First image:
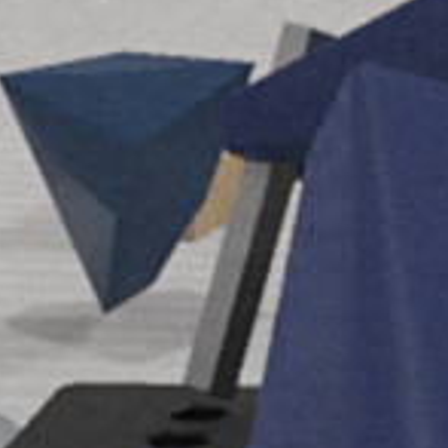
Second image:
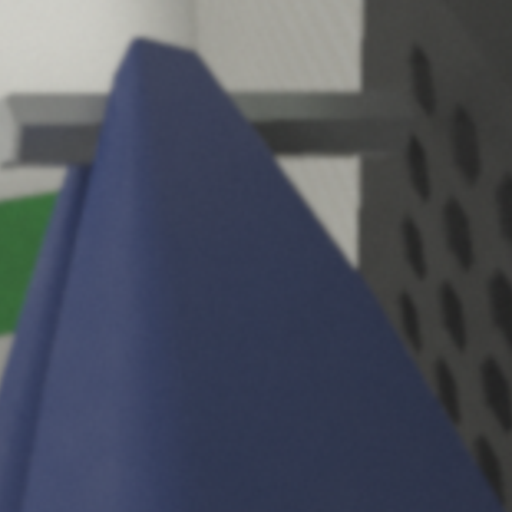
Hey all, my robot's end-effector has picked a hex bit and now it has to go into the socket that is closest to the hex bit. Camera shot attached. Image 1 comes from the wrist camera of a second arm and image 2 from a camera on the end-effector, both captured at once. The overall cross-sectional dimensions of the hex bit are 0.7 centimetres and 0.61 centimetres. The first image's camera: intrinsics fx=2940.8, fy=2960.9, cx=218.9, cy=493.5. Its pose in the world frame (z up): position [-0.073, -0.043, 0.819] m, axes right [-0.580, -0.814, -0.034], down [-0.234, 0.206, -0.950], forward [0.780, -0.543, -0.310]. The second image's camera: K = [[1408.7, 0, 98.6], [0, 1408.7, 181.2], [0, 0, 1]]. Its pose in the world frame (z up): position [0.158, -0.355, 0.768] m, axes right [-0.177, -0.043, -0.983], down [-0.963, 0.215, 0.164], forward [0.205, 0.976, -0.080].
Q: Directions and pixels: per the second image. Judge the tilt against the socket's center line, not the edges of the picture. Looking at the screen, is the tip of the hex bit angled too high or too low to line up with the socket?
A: Too low
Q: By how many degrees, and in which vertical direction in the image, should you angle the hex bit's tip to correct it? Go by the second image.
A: 6.8° up
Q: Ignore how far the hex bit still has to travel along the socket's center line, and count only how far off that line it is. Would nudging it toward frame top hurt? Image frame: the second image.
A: No
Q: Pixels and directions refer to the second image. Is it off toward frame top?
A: No
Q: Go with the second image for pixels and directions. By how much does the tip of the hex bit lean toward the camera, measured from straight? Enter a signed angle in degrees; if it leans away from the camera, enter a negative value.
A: -22.4°
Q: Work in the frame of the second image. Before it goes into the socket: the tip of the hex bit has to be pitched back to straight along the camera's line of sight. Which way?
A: Toward the lens
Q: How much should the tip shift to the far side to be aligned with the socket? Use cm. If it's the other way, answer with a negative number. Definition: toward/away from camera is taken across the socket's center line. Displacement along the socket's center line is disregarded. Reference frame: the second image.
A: -0.04
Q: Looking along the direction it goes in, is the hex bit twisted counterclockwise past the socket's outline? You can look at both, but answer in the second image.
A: No.
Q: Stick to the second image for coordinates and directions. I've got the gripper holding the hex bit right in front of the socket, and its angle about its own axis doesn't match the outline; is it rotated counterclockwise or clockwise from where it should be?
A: It's rotated 19.9° clockwise from where it should be.
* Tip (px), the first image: [207, 394]
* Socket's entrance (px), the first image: [199, 412]
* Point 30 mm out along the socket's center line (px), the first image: [190, 148]
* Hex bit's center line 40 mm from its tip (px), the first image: [305, 45]
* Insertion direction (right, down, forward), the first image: [0.03, 0.95, 0.31]
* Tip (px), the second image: [395, 123]
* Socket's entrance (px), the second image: [420, 83]
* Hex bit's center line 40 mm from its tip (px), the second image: [23, 131]
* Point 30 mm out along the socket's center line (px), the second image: [121, 132]
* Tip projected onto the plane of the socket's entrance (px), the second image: [424, 118]
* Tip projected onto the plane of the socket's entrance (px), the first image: [208, 420]
